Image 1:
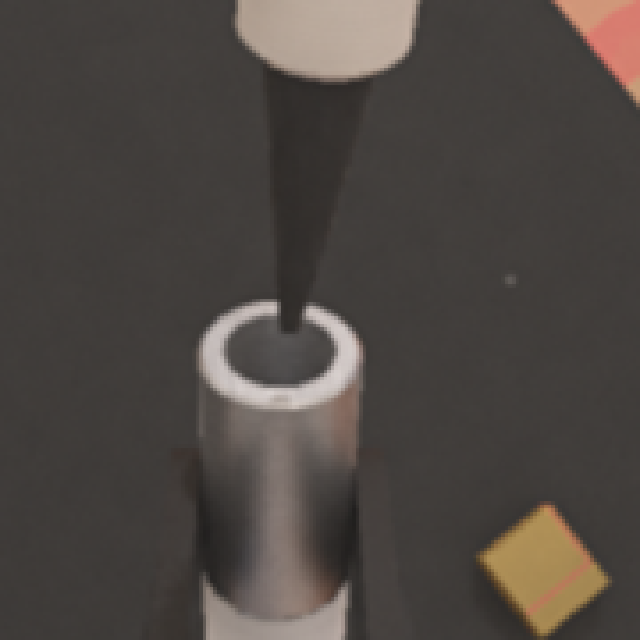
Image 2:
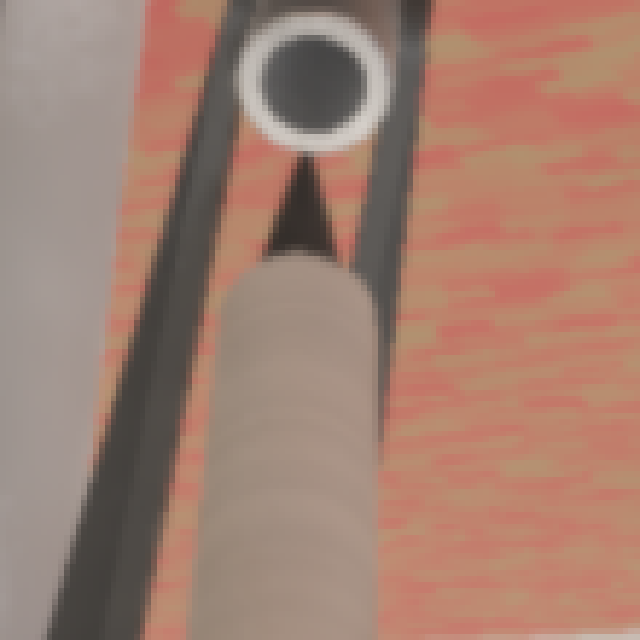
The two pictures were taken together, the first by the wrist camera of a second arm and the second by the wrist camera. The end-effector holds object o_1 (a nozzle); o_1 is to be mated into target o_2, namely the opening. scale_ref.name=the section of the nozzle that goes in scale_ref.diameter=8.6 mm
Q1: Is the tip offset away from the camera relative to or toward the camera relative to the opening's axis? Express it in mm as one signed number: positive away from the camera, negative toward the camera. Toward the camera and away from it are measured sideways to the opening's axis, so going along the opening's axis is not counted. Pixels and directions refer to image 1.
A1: -4.4
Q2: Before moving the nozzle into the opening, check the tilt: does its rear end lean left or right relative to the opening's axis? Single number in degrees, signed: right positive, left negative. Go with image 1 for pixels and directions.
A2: 4
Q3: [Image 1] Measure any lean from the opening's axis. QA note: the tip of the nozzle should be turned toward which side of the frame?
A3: Right
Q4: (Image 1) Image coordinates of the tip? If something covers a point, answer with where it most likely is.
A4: [289, 327]
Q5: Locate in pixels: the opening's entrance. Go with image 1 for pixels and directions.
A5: [279, 350]
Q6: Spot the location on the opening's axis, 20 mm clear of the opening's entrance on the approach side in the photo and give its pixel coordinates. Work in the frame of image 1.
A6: [283, 148]
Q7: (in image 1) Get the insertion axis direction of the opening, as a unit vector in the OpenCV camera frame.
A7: [-0.01, 0.89, 0.45]
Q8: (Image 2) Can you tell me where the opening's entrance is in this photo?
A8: [313, 84]
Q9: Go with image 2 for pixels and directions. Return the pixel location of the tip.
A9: [305, 161]
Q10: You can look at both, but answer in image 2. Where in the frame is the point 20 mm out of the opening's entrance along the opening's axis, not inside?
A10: [291, 183]
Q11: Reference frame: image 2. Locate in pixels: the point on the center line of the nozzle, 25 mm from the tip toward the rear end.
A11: [298, 309]
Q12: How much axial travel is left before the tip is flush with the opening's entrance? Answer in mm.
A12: 6.2 mm
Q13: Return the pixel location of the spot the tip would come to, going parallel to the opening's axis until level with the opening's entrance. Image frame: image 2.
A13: [311, 131]
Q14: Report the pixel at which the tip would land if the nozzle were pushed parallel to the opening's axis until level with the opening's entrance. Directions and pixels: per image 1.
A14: [288, 385]
